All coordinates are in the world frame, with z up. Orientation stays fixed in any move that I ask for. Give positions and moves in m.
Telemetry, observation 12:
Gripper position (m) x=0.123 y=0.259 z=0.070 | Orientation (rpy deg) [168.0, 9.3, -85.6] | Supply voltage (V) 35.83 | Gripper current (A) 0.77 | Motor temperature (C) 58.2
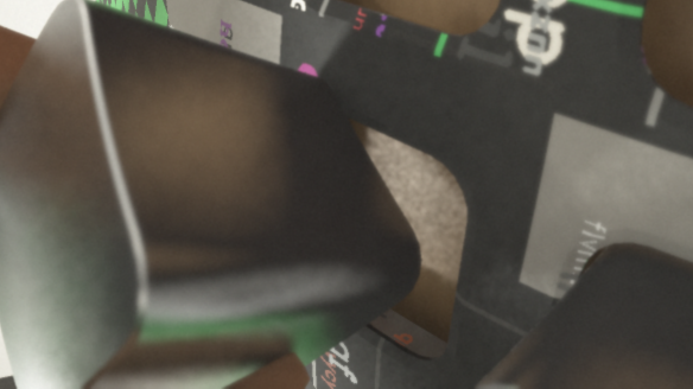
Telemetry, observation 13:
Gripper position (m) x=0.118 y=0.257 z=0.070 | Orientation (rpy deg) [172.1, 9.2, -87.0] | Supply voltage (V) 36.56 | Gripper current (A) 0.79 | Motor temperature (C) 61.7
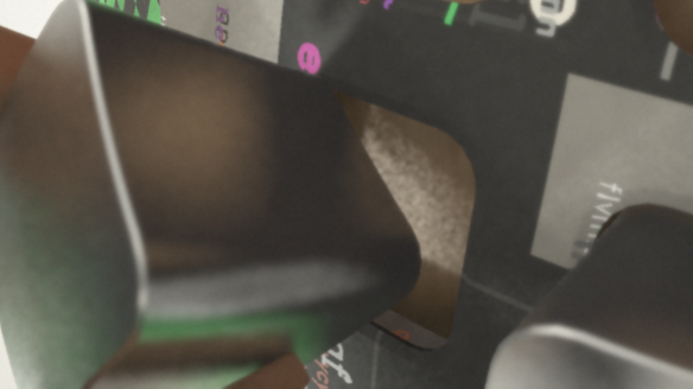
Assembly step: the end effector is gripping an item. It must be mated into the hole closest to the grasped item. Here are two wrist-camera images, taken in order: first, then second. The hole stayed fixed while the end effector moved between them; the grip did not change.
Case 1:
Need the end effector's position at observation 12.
x=0.123 y=0.259 z=0.070

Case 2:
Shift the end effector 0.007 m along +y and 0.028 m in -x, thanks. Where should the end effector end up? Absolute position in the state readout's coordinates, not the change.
x=0.090 y=0.264 z=0.070
